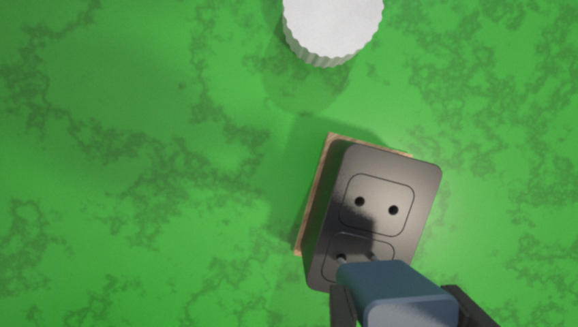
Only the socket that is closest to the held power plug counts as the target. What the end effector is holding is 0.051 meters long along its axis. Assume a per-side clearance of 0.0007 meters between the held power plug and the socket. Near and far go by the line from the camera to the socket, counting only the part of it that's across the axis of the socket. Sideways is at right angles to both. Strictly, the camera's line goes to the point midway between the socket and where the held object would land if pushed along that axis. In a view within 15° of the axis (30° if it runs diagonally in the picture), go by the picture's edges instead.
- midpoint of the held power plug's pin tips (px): [357, 260]
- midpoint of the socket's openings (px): [357, 262]
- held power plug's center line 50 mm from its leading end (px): [412, 317]
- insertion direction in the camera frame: [-0.04, -0.16, 0.99]
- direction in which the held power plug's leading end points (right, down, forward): [-0.12, -0.02, 0.99]
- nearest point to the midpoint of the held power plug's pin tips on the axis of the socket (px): [359, 264]
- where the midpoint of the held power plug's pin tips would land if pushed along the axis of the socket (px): [355, 258]

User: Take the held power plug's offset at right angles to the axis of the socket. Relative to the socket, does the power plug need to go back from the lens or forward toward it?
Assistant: Back from the lens, 2.6 mm.

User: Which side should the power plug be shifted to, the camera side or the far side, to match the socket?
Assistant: The far side, 2.6 mm.

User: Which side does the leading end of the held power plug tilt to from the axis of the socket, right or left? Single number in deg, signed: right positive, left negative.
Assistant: -8

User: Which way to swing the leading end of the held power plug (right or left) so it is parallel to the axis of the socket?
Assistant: right

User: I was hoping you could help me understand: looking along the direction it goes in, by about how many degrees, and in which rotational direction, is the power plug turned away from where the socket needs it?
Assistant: 15° counterclockwise

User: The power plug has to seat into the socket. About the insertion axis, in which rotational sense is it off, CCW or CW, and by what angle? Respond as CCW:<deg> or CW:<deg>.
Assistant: CCW:15

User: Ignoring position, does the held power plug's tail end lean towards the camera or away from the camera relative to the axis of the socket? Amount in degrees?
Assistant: towards, 5 degrees

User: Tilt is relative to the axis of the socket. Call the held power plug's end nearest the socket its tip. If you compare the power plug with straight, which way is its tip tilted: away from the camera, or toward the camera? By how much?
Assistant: Away from the camera, 5 degrees
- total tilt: 9 degrees
